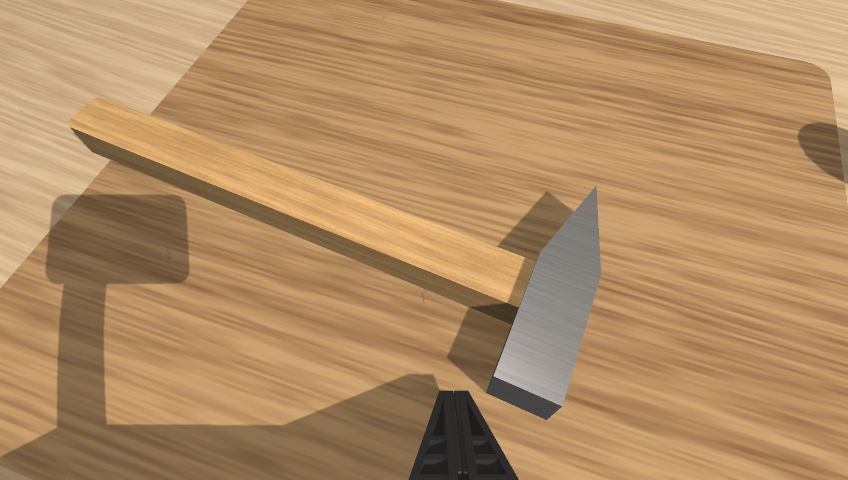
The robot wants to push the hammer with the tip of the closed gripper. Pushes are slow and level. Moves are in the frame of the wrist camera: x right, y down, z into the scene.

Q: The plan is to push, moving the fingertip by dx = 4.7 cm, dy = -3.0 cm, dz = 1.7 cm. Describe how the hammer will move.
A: It slides, and turns counterclockwise by about 35° (seen from above).
